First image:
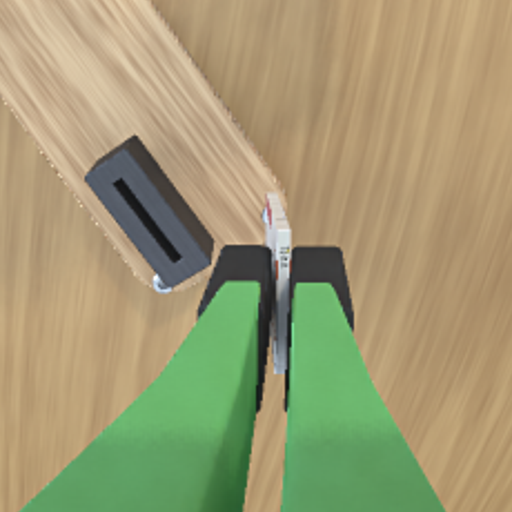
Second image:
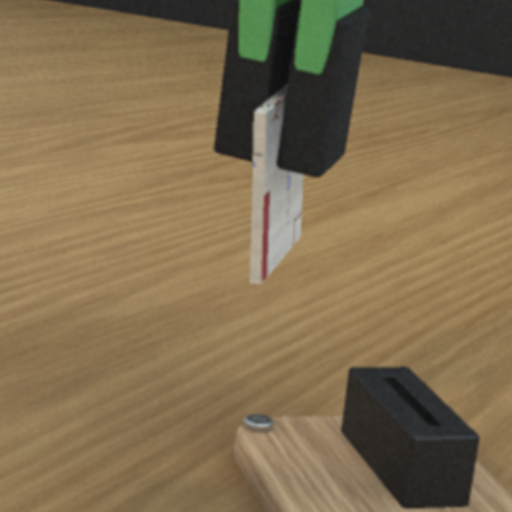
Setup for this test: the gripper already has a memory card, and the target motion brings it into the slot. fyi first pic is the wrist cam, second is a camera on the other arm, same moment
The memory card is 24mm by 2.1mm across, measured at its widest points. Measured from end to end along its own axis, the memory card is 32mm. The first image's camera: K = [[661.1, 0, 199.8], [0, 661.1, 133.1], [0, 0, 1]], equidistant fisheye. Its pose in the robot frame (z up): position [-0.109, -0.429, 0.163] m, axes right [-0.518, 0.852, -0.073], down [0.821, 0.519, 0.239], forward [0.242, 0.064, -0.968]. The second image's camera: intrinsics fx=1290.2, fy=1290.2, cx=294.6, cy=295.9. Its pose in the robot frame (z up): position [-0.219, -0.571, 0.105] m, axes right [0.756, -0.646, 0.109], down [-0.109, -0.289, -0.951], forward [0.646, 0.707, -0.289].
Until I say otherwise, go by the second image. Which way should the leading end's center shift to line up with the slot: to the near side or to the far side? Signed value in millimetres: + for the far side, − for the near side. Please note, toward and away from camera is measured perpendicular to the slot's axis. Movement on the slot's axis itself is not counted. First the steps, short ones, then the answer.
The second image: leading end at [276, 259], slot at [411, 399]
The first image: leading end at [271, 251], slot at [147, 222]
Let g be the gap along the axis, d the offset away from the second image's camera, and s the offset to the right in the second image
s ≈ -28.4 mm
In the second image it looks 21.9 mm out along the axis: 0.94 g + 0.35 d + 0.02 s = 21.9
In the first image it looks -3.6 mm out along the axis: 0.39 g + 0.75 d + 0.53 s = -3.6
Solving: g = 22.6 mm, d = 3.5 mm
So: -3.5
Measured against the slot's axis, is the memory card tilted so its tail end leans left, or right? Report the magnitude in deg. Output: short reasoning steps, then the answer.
Leading end at [276, 259]
30 mm back along its center line: [281, 104]
If it were straight, that would be at [293, 99]
The difference has a component of 10.0 px left
At about 5.59 px/mm, that's 10.0 / 5.59 = 1.8 mm
Its tail end leans asin(1.8 / 30) = 3° that way, so its leading end points right
So: 3 degrees left
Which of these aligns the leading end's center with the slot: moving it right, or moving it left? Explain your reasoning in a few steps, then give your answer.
Leading end at [276, 259], slot at [411, 399]
Gap along the axis ≈ 22.8 mm
Pushed straight in, it lands at [263, 373]
Its miss has a component of 149.4 px left
Scale that way ≈ 5.26 px/mm
Offset = 149.4 / 5.26 = 28.4 mm
So: Right
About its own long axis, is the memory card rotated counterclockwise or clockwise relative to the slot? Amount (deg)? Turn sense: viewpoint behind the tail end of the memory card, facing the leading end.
34 degrees clockwise
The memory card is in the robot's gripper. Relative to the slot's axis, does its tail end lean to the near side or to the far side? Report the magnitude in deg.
8 degrees to the near side
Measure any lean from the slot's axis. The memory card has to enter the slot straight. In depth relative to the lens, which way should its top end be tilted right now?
Away from the lens
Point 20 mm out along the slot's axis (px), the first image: [133, 256]
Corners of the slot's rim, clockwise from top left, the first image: [112, 184], [121, 178], [182, 258], [173, 264]
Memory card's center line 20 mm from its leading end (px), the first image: [277, 281]
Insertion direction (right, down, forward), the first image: [0.07, -0.24, 0.97]
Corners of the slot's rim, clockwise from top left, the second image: [381, 375], [394, 375], [443, 425], [429, 425]
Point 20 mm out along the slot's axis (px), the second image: [425, 298]
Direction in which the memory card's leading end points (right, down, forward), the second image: [-0.04, 0.91, 0.42]
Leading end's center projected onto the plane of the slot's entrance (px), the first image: [268, 211]
